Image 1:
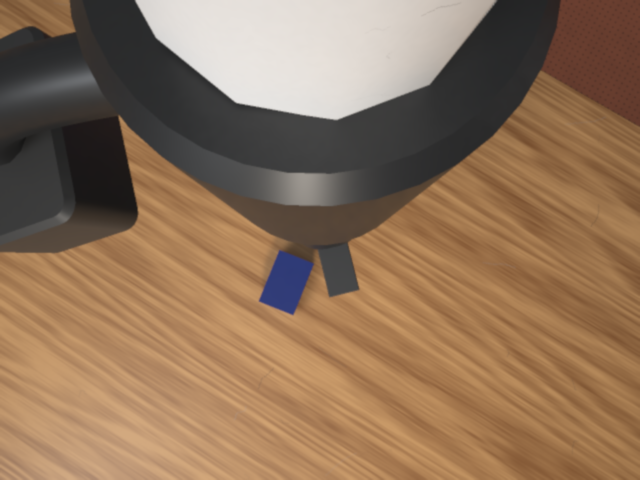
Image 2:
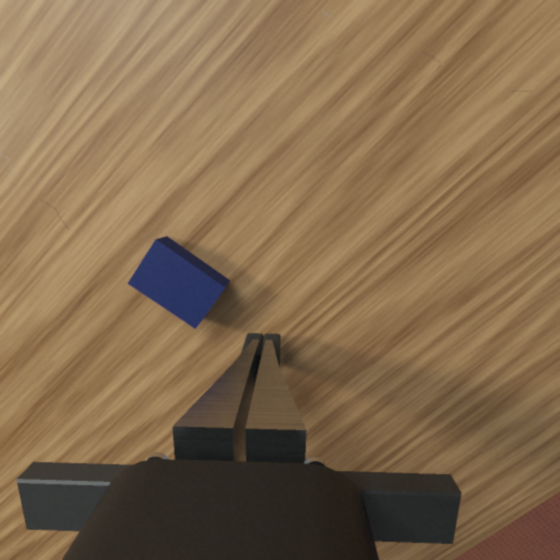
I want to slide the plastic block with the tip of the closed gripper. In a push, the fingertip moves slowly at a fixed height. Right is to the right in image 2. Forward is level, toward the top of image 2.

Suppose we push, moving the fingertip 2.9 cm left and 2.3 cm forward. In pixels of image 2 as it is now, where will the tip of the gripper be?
(199, 300)

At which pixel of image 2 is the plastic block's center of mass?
(181, 281)

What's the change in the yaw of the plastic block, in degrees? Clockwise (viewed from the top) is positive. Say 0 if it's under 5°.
0

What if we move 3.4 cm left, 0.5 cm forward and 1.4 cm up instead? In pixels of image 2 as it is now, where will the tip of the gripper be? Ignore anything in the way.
(182, 350)

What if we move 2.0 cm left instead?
(222, 347)
